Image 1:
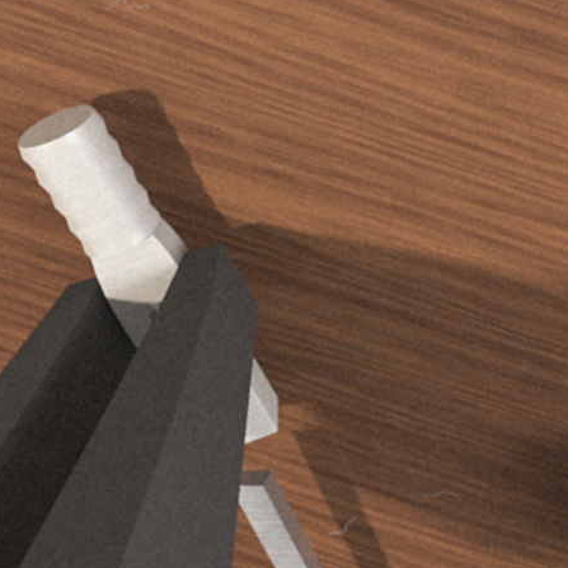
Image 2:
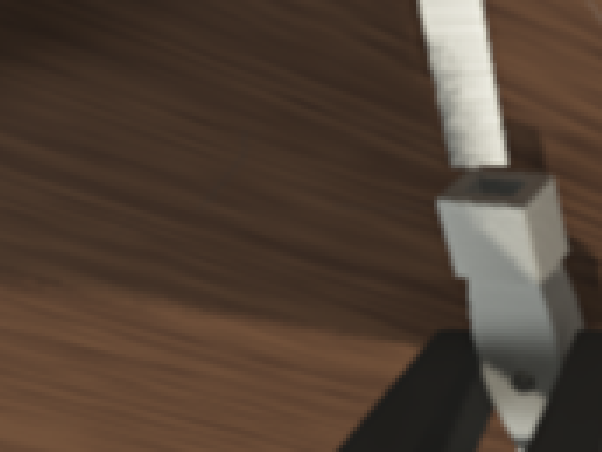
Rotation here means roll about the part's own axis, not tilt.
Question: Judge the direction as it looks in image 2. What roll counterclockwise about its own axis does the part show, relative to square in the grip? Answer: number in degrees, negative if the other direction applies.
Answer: -10.5
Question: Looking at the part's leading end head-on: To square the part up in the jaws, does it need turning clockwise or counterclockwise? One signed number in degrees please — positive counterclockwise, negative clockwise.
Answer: 10.5
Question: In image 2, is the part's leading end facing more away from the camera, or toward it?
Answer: toward
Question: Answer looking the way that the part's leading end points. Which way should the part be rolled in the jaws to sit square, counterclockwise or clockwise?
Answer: clockwise
